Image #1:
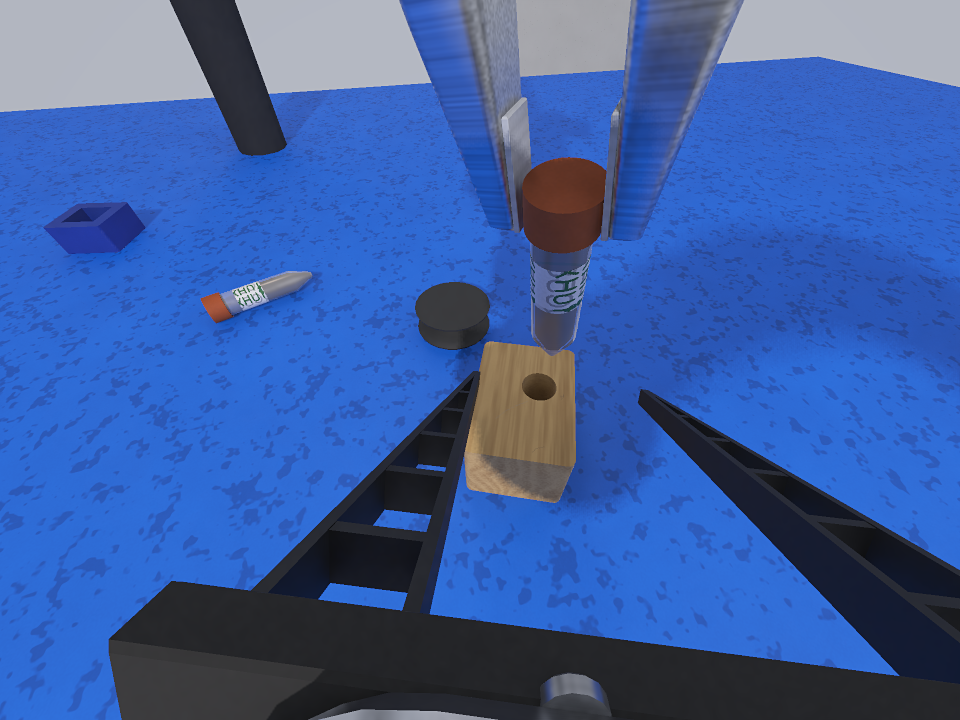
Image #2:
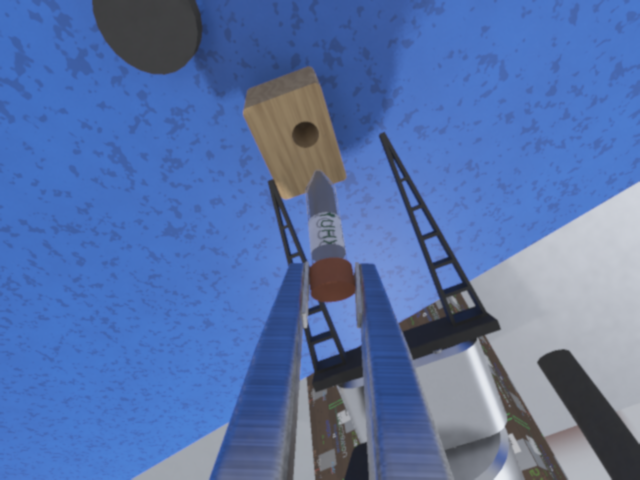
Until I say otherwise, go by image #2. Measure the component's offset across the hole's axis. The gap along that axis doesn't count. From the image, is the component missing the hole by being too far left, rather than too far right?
No

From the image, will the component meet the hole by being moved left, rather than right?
Yes

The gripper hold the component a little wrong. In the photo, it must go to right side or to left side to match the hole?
Left side

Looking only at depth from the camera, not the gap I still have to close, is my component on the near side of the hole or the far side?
It's on the far side.

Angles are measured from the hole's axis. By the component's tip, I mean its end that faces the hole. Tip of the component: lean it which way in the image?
Left

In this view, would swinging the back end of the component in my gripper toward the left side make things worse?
Yes

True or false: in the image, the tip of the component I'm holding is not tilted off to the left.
True

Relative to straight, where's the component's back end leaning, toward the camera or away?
It's leaning away from the camera.
